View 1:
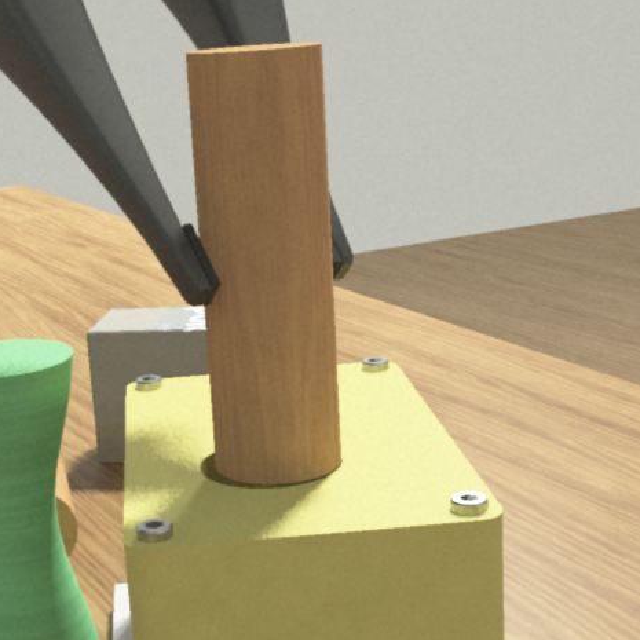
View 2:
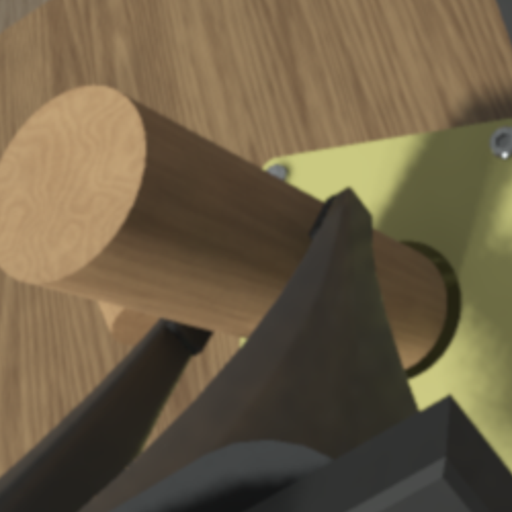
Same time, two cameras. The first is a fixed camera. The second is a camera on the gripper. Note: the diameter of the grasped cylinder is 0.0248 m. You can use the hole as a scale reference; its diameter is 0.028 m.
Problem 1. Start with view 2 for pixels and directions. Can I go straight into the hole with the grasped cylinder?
No. Move the grasped cylinder 1.4 mm toward the camera. Then push it straight in.
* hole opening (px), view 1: (270, 462)
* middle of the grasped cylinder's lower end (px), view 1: (278, 461)
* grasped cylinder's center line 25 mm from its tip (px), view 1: (271, 338)
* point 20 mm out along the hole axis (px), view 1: (264, 364)
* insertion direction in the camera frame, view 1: [0.07, 0.97, 0.25]
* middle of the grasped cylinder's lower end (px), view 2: (390, 309)
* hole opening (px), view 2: (397, 309)
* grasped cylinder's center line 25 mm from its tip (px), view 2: (318, 281)
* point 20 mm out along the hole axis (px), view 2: (342, 287)
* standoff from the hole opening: 0.2 mm
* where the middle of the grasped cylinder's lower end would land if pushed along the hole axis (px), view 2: (390, 309)
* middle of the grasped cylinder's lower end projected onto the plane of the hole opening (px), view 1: (278, 462)
